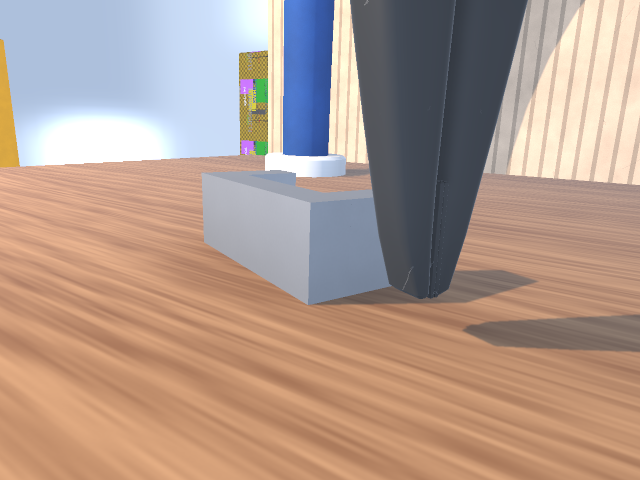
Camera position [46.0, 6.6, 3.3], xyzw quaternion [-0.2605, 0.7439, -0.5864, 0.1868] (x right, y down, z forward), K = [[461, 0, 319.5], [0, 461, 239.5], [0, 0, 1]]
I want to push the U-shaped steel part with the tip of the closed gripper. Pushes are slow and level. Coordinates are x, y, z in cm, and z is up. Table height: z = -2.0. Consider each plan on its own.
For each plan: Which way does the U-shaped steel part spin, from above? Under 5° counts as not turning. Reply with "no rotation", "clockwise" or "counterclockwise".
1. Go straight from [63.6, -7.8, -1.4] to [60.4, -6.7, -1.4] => no rotation
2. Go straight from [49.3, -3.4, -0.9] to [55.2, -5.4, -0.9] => no rotation
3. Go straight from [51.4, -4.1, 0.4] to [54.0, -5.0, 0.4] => no rotation
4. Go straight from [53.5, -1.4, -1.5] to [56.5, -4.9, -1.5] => counterclockwise
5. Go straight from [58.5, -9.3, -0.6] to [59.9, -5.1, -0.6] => counterclockwise
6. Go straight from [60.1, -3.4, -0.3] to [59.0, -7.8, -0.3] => clockwise
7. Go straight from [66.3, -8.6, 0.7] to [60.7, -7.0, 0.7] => no rotation
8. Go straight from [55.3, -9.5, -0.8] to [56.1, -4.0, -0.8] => clockwise
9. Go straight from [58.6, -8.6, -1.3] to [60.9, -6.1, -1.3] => counterclockwise
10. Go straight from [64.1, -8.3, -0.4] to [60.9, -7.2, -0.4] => no rotation
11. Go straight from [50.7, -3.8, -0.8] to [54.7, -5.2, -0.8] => no rotation
